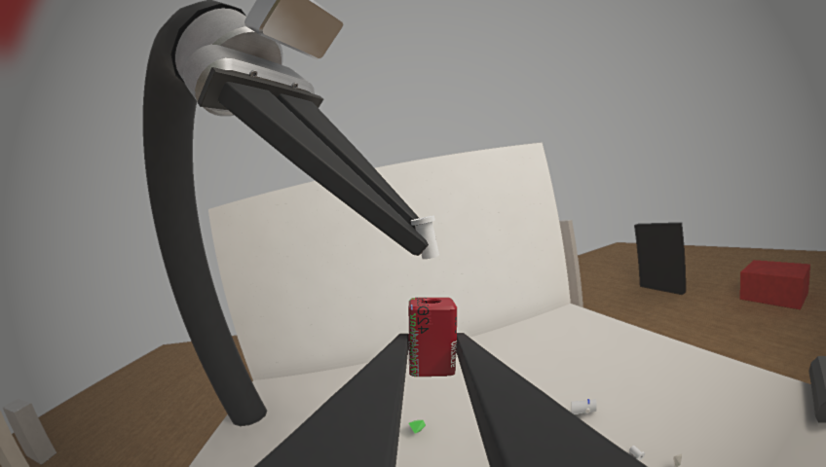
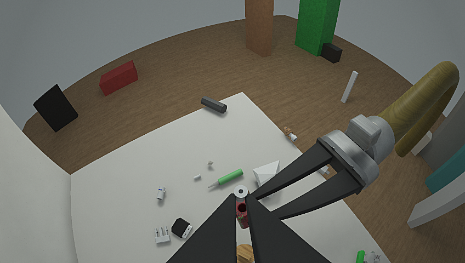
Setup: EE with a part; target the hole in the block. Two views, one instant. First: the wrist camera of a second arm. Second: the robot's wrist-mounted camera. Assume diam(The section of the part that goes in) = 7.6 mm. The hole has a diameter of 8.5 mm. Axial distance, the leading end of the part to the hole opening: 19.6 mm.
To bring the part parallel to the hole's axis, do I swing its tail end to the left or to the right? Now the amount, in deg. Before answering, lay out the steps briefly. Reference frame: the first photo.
Leading end at (430, 256)
10 mm back along its center line: (425, 234)
If it were straight, that would be at (430, 233)
The difference has a component of 4.9 px to the left
At about 2.33 px/mm, that's 4.9 / 2.33 = 2.1 mm
Its tail end leans asin(2.1 / 10) = 12° that way, so its leading end points to the right
Answer: 12 degrees right
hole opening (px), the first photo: (430, 300)
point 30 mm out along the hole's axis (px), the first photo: (430, 232)
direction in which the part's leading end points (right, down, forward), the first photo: [0.21, 0.97, 0.10]
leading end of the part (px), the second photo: (240, 198)
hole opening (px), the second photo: (242, 207)
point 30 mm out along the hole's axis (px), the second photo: (238, 192)
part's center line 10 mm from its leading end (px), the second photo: (240, 194)
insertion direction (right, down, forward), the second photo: [0.14, 0.75, 0.64]
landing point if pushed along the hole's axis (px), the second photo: (242, 207)
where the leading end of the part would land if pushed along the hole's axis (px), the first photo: (430, 301)

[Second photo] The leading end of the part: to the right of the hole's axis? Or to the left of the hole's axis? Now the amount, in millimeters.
0.3 mm right
